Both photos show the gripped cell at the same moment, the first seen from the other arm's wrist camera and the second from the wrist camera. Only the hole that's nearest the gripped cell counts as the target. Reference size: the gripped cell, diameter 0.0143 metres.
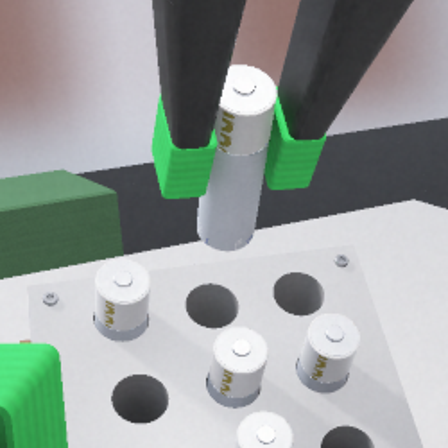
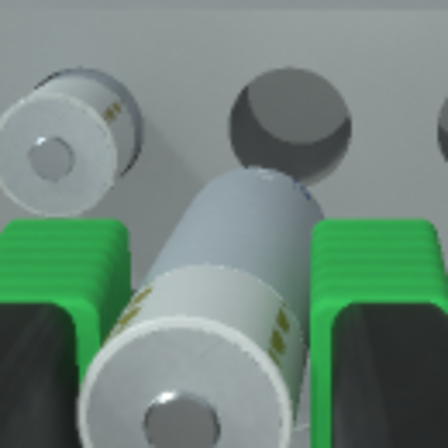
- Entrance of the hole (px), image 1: (212, 305)
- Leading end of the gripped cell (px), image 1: (225, 228)
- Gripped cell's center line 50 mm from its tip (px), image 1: (243, 89)
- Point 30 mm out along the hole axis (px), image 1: (222, 243)
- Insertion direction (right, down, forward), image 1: [-0.20, 0.48, 0.85]
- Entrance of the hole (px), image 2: (290, 129)
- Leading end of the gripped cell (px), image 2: (255, 239)
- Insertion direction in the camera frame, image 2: [0.03, -0.26, 0.96]
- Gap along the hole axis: 41 mm
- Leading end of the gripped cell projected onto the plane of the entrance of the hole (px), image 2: (279, 158)
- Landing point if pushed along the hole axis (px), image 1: (210, 317)
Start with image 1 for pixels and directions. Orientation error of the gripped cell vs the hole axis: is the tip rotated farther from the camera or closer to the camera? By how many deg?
Farther, 0.5°
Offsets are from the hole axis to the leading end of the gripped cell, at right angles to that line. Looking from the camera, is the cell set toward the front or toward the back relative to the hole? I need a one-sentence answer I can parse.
It is set toward the front.
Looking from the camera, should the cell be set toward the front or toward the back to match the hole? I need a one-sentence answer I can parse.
It should be set toward the back.
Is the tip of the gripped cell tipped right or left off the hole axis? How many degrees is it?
Right, 1.3°
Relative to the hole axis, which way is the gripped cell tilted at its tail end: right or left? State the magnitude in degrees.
Left, 1.3°
